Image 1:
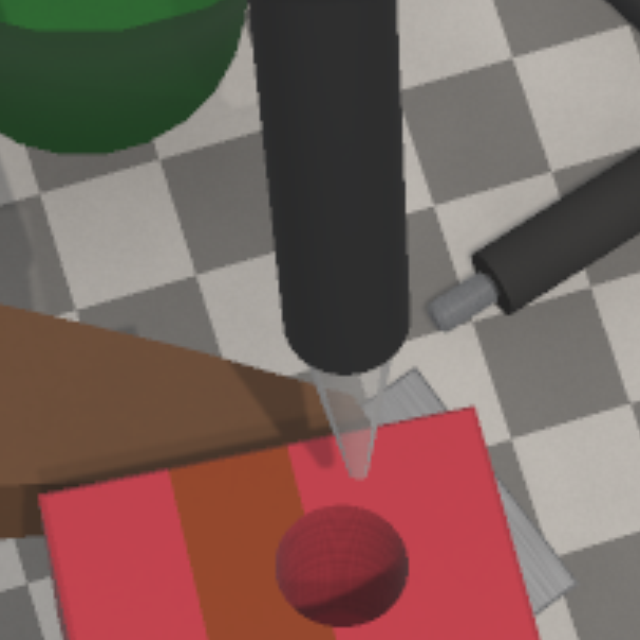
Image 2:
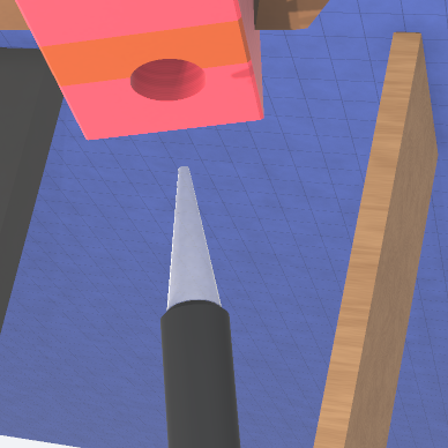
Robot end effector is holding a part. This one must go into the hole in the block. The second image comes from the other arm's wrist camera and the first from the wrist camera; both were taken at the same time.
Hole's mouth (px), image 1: (341, 565)
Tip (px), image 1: (358, 471)
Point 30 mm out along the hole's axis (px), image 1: (348, 370)
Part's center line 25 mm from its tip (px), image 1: (343, 281)
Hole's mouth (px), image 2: (168, 80)
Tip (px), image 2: (183, 168)
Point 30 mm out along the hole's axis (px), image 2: (173, 301)
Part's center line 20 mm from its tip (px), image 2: (194, 315)
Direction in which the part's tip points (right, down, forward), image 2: [-0.06, -0.93, 0.35]
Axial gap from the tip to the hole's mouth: 11.9 mm
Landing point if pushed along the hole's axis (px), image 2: (181, 84)
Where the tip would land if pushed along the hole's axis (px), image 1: (355, 544)
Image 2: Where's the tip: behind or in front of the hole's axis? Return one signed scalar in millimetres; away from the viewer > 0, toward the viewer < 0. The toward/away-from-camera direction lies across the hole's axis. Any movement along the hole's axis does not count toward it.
1.1
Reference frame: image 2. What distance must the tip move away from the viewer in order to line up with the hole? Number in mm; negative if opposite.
-1.1
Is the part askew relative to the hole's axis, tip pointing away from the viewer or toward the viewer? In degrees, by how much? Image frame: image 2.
3° away
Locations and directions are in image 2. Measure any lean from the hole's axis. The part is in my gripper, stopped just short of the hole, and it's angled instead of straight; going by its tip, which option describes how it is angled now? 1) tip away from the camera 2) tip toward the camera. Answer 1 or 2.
1
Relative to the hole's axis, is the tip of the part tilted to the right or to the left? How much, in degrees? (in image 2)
2° left
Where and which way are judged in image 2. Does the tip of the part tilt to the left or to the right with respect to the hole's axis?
Left
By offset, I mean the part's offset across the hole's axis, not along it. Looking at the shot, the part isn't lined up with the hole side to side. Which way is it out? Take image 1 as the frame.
Right
